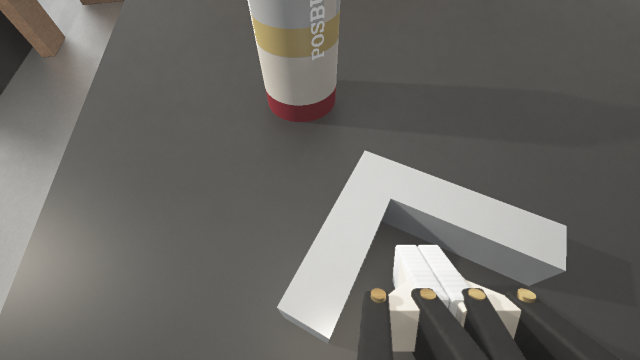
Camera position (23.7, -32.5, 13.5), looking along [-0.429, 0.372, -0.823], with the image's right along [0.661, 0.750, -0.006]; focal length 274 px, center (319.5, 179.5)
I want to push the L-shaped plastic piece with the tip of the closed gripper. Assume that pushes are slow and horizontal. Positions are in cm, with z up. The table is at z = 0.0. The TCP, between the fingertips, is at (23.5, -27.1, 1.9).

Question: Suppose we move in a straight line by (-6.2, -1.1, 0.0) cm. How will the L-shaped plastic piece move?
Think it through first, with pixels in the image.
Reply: The push goes from (414, 263) to (301, 187).
In the image, it goes mostly left.
The center of mass is at (402, 230). Projected to the push's height, it's at (405, 224).
The push's line passes below the center of mass.
Pushing left, below the center of mass, turns it clockwise.
Answer: It slides, and turns clockwise by about 30° (seen from above).
